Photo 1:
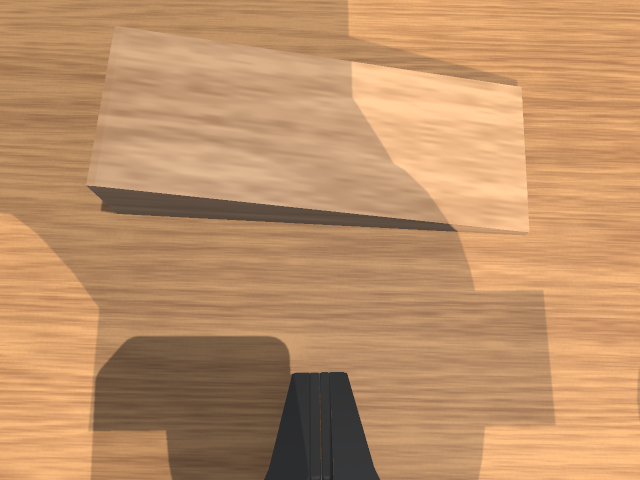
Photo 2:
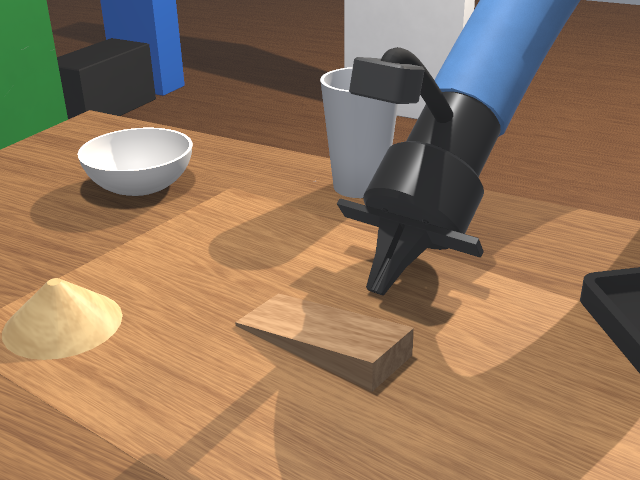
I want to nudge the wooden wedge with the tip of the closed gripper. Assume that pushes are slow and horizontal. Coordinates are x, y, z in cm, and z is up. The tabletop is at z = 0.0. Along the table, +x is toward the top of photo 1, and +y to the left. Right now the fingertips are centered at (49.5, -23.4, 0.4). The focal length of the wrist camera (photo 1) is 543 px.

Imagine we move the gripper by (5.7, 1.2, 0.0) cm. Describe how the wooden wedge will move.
It slides along with almost no turn.

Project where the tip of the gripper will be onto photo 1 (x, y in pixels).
(277, 168)

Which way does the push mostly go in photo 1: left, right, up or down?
up
